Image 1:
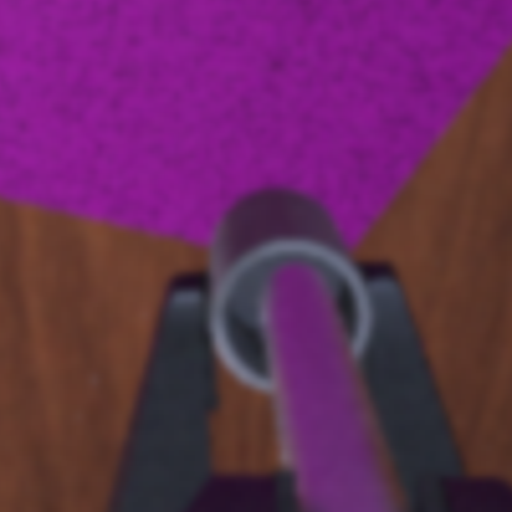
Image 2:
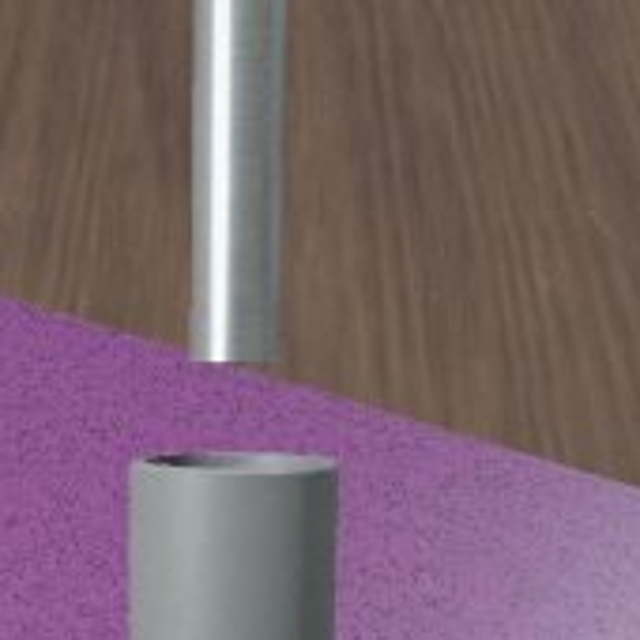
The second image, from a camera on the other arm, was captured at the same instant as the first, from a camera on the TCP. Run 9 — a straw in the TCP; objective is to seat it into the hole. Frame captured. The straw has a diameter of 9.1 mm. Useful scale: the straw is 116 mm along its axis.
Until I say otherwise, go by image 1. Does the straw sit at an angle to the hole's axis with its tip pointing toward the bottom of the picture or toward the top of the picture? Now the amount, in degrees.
0 degrees
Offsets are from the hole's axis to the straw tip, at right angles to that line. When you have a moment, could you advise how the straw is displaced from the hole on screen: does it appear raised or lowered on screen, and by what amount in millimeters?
Raised, 4.4 mm
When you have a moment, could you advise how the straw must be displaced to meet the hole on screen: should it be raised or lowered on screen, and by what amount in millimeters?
Lowered, 4.4 mm
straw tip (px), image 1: (296, 300)
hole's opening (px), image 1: (291, 318)
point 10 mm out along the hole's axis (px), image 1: (295, 335)
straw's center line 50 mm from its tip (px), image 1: (322, 404)
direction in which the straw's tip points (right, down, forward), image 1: [0.00, -0.23, 0.97]
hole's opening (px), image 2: (234, 460)
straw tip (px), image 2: (235, 361)
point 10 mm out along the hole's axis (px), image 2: (235, 357)
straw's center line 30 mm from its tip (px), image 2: (240, 45)
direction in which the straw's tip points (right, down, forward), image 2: [0.00, 0.98, 0.19]
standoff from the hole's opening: 9.6 mm
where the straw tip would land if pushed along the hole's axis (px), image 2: (234, 456)
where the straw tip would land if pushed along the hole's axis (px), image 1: (292, 285)
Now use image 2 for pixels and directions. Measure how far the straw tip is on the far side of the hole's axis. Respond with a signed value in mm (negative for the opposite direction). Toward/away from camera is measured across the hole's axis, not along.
+4.4
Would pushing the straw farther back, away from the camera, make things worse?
Yes
